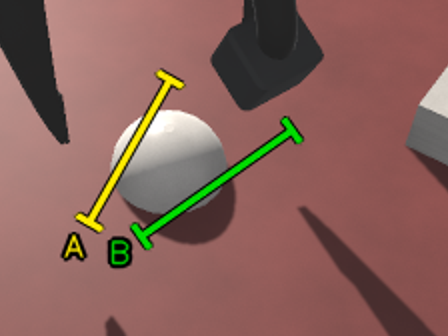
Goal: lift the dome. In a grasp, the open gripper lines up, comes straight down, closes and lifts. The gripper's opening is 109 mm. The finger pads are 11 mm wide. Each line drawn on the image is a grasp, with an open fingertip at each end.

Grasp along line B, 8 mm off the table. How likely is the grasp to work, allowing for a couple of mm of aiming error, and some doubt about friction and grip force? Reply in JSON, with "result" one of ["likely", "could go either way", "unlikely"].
{"result": "unlikely"}
